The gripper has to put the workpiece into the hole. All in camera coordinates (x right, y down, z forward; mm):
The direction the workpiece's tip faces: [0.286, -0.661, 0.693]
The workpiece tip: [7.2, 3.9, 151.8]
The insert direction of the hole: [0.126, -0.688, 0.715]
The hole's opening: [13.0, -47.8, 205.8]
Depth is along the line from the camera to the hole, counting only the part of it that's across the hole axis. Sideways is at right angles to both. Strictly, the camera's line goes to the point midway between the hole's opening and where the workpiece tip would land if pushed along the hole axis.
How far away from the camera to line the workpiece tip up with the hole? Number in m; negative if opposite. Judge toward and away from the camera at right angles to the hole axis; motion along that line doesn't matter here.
0.000
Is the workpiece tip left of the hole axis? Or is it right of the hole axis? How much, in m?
Right, 0.004 m
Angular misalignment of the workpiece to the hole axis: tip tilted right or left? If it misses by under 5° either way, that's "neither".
Right
